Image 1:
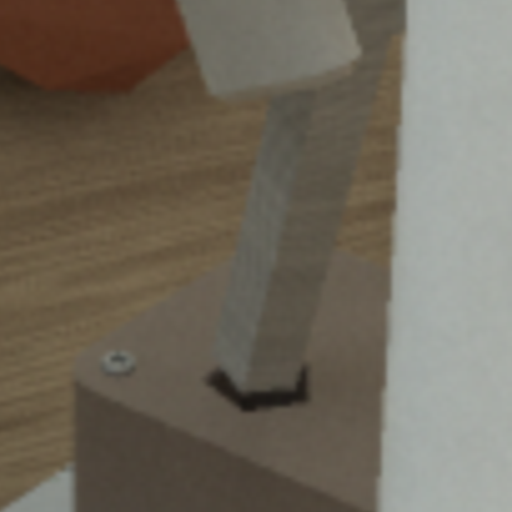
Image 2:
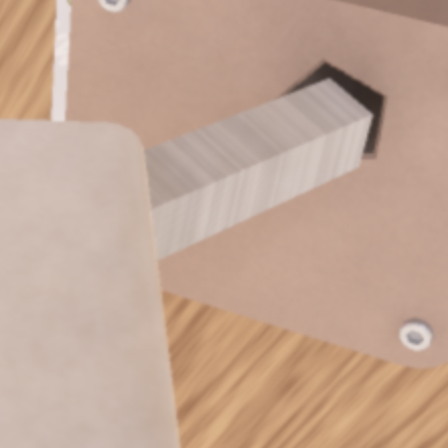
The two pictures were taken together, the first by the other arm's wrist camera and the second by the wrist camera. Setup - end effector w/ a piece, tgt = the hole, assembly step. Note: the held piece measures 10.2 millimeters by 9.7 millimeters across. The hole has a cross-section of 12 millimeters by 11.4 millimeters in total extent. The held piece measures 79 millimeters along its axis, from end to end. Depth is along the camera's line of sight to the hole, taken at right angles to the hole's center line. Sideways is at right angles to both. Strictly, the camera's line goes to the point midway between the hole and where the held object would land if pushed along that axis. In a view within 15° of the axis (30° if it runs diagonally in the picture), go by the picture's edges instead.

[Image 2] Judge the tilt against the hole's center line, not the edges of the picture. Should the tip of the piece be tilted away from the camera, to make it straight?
No
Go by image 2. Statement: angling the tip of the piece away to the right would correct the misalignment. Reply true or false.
false
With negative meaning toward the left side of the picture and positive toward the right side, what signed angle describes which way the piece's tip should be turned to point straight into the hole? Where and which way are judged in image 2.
-18°
